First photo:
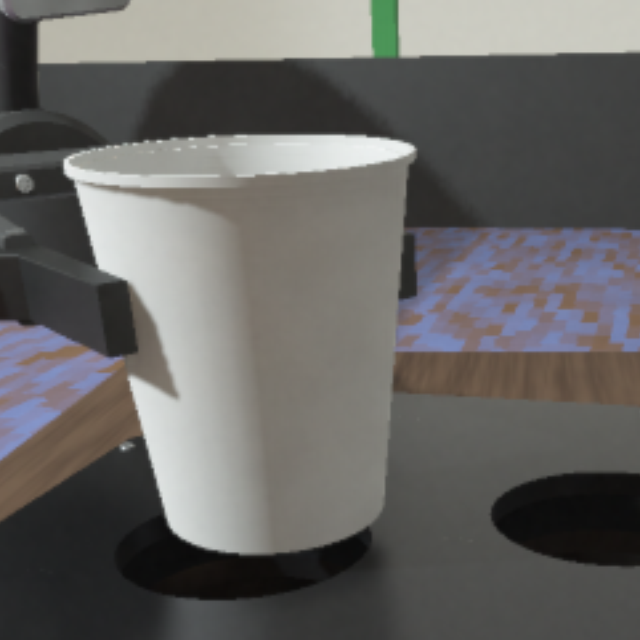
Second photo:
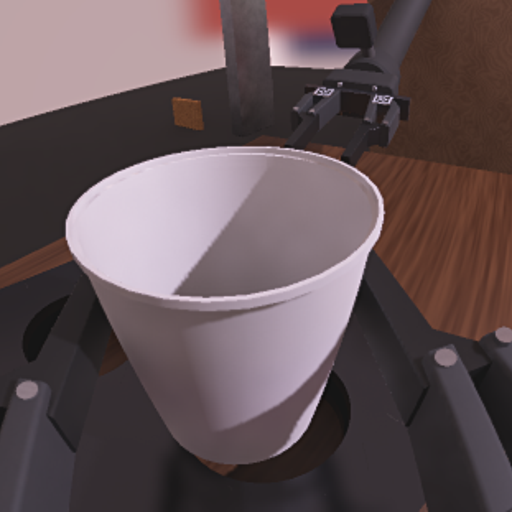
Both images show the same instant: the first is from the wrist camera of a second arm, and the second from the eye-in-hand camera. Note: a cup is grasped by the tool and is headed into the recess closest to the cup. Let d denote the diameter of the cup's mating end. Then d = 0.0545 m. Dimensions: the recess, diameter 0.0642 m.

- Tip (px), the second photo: (238, 400)
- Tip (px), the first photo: (276, 505)
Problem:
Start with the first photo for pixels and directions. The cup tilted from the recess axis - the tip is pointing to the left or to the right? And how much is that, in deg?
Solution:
0 degrees
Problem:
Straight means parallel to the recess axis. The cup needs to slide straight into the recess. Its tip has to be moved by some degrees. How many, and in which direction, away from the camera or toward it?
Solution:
2 degrees, toward the camera.
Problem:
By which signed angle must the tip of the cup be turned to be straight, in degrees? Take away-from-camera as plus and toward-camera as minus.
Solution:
-2°
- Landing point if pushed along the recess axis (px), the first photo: (279, 532)
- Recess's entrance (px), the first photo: (245, 541)
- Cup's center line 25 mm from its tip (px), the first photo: (267, 412)
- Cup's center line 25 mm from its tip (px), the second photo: (235, 360)
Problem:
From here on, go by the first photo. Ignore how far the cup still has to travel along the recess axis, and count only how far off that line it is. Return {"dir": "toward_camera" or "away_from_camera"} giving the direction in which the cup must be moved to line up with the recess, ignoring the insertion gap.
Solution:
{"dir": "toward_camera"}
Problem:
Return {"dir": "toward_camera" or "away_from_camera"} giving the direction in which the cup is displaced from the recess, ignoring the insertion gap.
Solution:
{"dir": "away_from_camera"}
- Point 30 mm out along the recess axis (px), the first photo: (233, 428)
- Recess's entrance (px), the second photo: (265, 408)
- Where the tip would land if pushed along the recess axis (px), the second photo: (239, 410)
